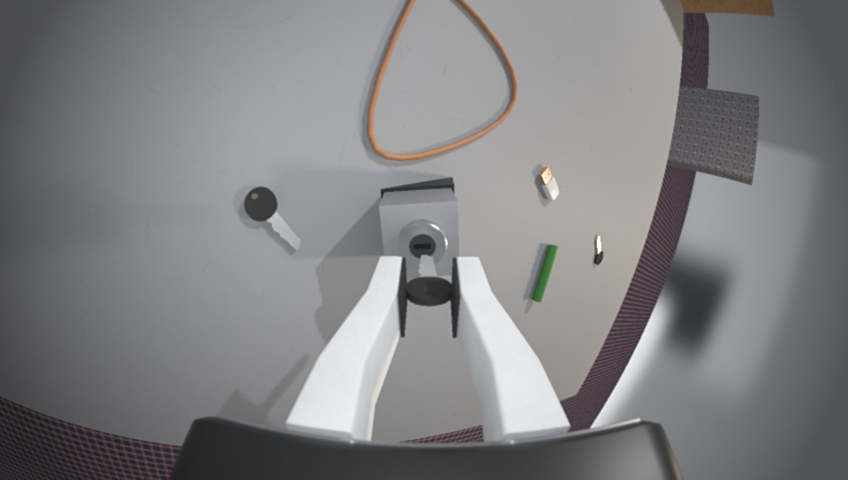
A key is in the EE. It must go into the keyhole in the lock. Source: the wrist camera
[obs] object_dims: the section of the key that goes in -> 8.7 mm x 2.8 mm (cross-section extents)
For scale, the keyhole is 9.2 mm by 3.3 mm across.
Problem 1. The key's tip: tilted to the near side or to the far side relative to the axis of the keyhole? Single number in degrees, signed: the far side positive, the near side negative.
1
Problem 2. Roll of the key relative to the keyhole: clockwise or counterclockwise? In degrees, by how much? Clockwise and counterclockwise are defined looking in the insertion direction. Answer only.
clockwise, 3°
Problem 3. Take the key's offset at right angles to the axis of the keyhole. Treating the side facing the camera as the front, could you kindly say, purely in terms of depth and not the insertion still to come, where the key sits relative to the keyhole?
Behind it
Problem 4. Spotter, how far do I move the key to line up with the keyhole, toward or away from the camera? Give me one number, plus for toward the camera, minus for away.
+2.0 mm
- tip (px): (423, 257)
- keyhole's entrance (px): (422, 246)
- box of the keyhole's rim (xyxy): [413, 243, 431, 250]
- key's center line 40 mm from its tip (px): (429, 295)
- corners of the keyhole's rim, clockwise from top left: (413, 244), (430, 243), (431, 248), (414, 250)
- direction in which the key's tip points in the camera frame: [-0.06, -0.34, 0.94]
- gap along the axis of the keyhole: 10.2 mm
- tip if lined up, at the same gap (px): (423, 254)
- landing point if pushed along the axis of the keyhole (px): (423, 250)
